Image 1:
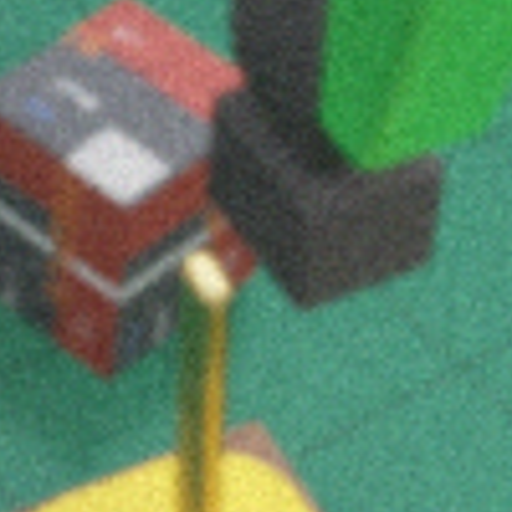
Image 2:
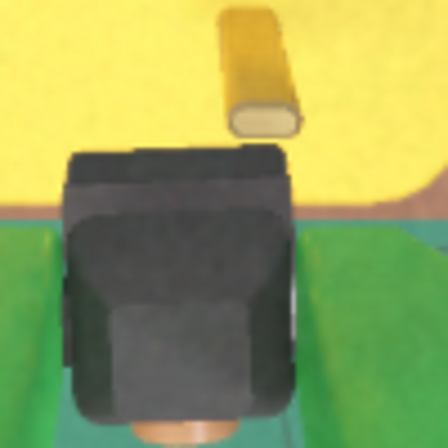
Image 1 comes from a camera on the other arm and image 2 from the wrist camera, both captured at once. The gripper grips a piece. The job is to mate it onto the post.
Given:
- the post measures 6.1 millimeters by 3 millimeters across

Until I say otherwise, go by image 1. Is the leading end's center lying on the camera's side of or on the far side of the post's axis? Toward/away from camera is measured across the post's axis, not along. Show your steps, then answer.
Leading end at (316, 227), post at (206, 274)
Gap along the axis ≈ 9.0 mm
Pushed straight on, it lands at (311, 300)
Its miss has a component of 20.1 px towards the camera
Scale that way ≈ 8.59 px/mm
Offset = 20.1 / 8.59 = 2.3 mm
Answer: camera's side
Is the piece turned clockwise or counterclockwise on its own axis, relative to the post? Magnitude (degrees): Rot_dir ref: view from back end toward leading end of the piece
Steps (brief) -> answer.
Across its leading end, its midline runs from (248, 253) to (384, 202)
Matched to the post, that would run from (247, 251) to (385, 204)
So it's rolled about 2° counterclockwise
Answer: counterclockwise, 2 degrees
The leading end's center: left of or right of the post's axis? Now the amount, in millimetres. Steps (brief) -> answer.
Leading end at (316, 227), post at (206, 274)
Gap along the axis ≈ 9.0 mm
Pushed straight on, it lands at (311, 300)
Its miss has a component of 105.6 px right
Scale that way ≈ 11.6 px/mm
Offset = 105.6 / 11.6 = 9.1 mm
Answer: right, 9.1 mm
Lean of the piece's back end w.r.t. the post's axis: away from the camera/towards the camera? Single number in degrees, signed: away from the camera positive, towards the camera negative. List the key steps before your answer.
If it were straight, the piece would be seen about 43° from end-on
It's seen about 45° from end-on
Its back end leans 45 - 43 = 2° away from the camera, so its leading end points towards the camera
Answer: +2
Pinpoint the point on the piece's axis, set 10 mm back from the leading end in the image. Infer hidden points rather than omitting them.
(327, 141)
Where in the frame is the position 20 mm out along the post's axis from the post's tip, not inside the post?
(213, 108)
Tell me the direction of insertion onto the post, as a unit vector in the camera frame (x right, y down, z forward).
[0.02, 0.62, 0.79]
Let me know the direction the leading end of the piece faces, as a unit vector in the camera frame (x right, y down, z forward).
[-0.01, 0.63, 0.78]
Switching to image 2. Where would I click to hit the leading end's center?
(179, 232)
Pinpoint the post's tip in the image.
(264, 122)
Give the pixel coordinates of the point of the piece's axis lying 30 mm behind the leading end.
(181, 355)
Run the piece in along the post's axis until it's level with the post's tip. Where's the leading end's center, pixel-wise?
(179, 206)
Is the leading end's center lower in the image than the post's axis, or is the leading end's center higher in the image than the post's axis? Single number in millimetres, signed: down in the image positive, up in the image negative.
+6.7
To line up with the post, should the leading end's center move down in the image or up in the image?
up
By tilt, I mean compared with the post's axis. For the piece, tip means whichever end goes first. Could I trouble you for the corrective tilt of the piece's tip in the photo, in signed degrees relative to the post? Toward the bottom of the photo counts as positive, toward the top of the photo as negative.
+2°
